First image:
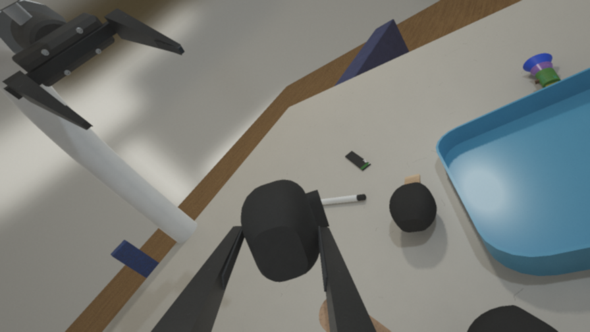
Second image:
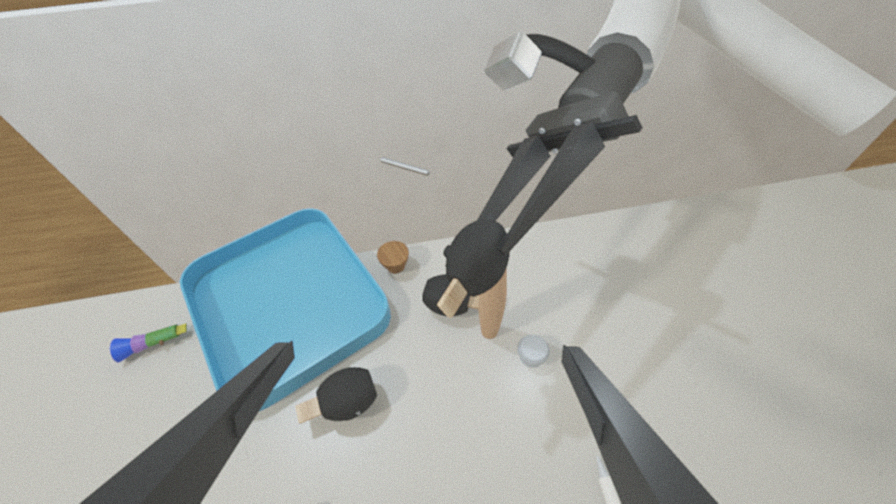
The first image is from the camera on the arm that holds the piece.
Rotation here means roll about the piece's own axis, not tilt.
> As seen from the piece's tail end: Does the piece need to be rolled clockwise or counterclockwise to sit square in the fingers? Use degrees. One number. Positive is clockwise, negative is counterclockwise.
18
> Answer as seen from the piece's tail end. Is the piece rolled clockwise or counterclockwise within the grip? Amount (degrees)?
18° counterclockwise
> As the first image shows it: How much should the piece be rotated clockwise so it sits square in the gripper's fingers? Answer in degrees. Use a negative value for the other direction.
18
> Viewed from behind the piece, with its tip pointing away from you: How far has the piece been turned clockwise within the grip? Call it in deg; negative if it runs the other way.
-18
